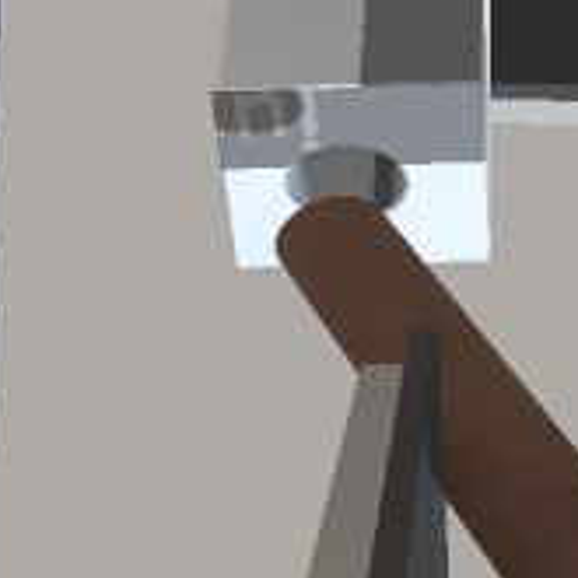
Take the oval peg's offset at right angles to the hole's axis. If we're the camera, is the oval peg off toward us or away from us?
toward us
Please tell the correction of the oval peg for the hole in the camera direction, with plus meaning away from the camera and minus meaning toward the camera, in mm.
+3.8 mm
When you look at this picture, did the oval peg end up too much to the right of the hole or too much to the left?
left
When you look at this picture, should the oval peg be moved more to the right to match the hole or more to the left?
right
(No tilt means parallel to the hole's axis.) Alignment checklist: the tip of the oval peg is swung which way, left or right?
left
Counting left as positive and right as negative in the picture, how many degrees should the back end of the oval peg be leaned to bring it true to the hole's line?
20°
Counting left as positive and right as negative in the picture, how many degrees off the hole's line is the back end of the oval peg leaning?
-20°
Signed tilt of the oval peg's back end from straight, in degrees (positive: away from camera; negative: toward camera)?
-15°
